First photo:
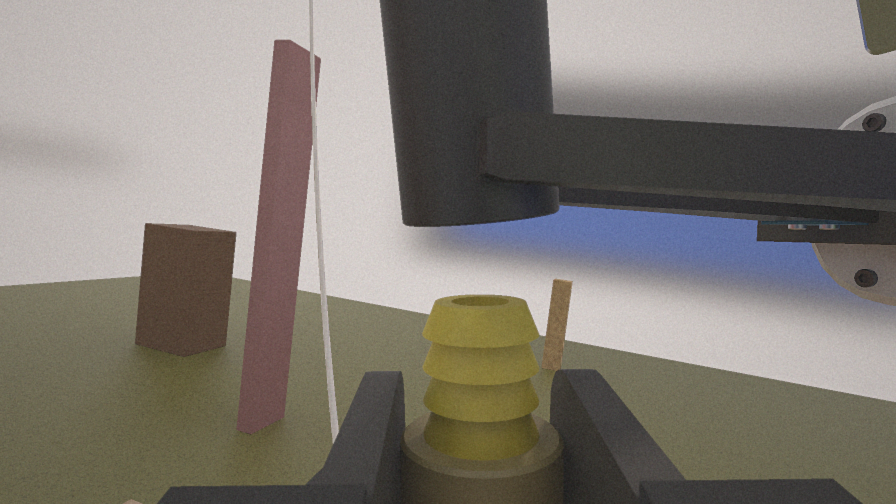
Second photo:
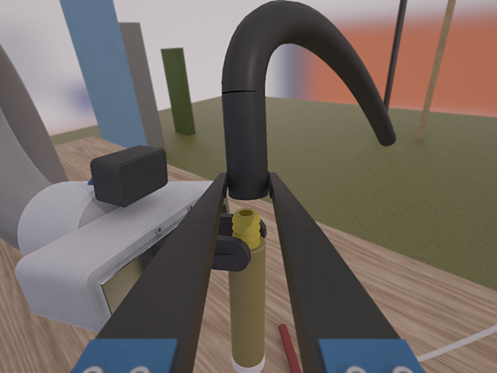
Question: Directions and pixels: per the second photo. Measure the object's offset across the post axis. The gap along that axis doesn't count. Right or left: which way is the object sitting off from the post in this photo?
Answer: right
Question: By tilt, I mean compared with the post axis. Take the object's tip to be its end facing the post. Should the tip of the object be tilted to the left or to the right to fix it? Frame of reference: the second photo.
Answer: The tip should be tilted to the left.
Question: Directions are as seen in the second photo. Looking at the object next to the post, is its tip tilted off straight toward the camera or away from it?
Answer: Its tip is tilted off toward the camera.
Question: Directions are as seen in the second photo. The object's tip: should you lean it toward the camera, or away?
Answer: away
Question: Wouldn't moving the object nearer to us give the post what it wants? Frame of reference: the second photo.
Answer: No
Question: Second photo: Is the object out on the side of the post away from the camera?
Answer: No
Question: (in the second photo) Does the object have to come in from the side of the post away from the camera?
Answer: No
